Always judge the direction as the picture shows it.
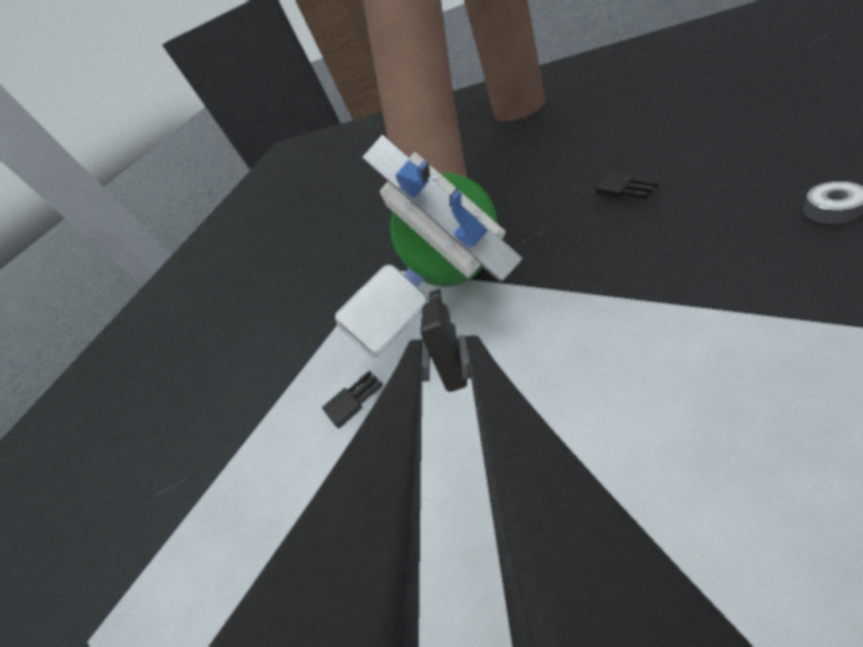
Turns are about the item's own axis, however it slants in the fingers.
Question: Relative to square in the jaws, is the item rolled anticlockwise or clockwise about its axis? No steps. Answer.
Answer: anticlockwise
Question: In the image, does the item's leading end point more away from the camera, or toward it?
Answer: away
